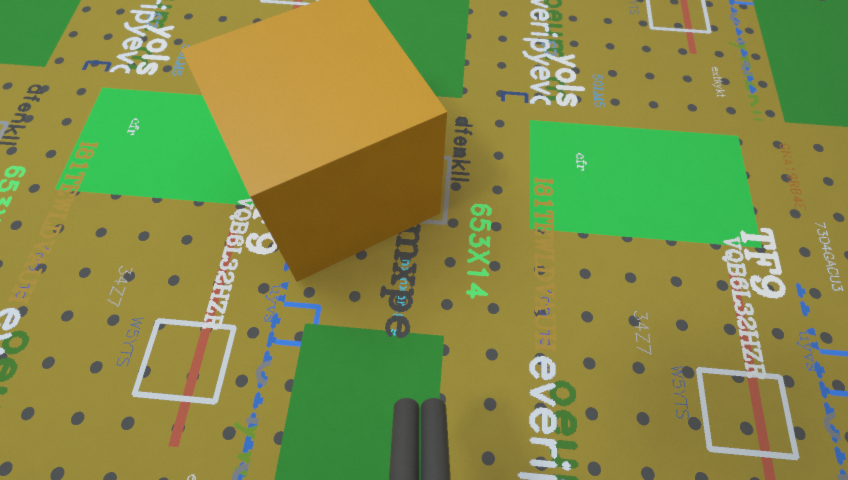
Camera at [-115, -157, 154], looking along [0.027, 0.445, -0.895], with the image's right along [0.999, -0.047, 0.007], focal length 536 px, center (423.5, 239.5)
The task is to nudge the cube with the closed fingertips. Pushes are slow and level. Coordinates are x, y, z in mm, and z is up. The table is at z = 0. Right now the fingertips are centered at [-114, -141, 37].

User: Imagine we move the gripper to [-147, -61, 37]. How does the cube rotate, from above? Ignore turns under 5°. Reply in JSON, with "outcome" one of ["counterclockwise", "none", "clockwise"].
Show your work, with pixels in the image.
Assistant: The push goes from [419, 420] to [286, 122].
In the image, it goes mostly up.
The center of mass is at [325, 141]. Projected to the push's height, it's at [319, 116].
The push's line passes left of the center of mass.
Pushing up, left of the center of mass, turns it clockwise.
Answer: {"outcome": "clockwise"}

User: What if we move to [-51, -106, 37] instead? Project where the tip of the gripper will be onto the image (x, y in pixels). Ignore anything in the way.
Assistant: [673, 257]

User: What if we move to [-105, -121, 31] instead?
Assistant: [453, 333]

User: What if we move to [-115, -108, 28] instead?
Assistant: [410, 287]
